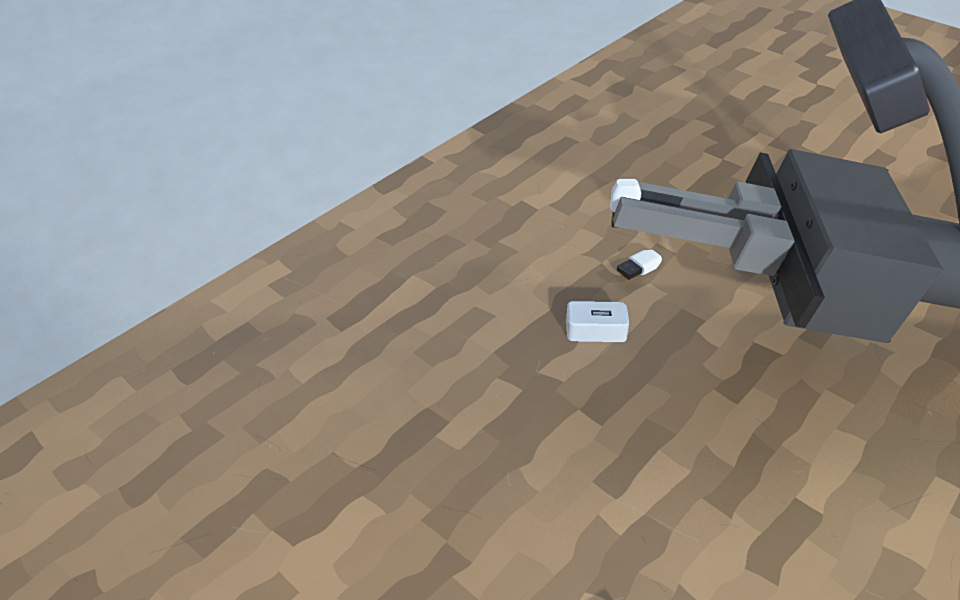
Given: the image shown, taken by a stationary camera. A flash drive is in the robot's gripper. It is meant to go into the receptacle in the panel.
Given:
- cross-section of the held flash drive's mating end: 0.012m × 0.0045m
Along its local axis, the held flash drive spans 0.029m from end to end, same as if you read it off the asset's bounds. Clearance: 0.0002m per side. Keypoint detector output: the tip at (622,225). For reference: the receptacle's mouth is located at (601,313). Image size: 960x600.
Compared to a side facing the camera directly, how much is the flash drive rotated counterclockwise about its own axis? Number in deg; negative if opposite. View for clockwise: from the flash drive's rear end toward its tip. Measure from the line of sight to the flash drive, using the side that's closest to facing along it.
+9
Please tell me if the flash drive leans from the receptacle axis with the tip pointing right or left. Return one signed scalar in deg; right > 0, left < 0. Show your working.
Tip at (622,225)
20 mm back along its center line: (625,196)
If it were straight, that would be at (626,195)
The difference has a component of 0.5 px left
At about 1.88 px/mm, that's 0.5 / 1.88 = 0.3 mm
Its rear end leans asin(0.3 / 20) = 1° that way, so its tip points right
Answer: +1
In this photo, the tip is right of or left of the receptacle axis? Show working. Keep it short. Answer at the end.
Tip at (622,225), receptacle at (601,313)
Gap along the axis ≈ 66.4 mm
Pushed straight in, it lands at (609,312)
Its miss has a component of 8.4 px right
Scale that way ≈ 1.67 px/mm
Offset = 8.4 / 1.67 = 5.0 mm
Answer: Right
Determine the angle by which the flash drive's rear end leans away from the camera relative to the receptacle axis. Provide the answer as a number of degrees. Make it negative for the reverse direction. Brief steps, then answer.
Tip at (622,225)
20 mm back along its center line: (625,196)
If it were straight, that would be at (626,195)
The difference has a component of 0.8 px towards the camera
At about 1.08 px/mm, that's 0.8 / 1.08 = 0.7 mm
Its rear end leans asin(0.7 / 20) = 2° that way, so its tip points away from the camera
Answer: -2
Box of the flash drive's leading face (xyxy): [610, 222, 633, 228]
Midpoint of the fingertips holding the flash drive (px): (616,201)
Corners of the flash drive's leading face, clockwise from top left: (610,222), (632,222), (633,228), (611,228)
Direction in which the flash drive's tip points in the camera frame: [0.02, 0.72, 0.70]
